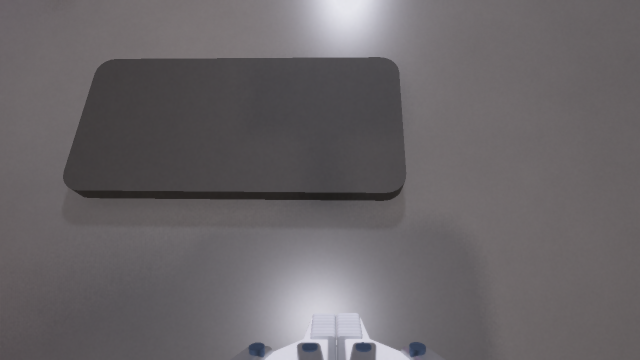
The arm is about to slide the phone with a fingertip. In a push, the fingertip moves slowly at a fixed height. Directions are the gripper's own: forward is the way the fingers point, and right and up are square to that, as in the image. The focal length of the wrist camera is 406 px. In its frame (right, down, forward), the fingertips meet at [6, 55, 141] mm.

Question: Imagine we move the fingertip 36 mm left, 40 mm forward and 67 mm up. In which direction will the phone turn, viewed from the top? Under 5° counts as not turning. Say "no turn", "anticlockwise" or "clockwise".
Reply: no turn

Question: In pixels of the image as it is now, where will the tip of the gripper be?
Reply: [249, 142]

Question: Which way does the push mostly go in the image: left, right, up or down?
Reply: up
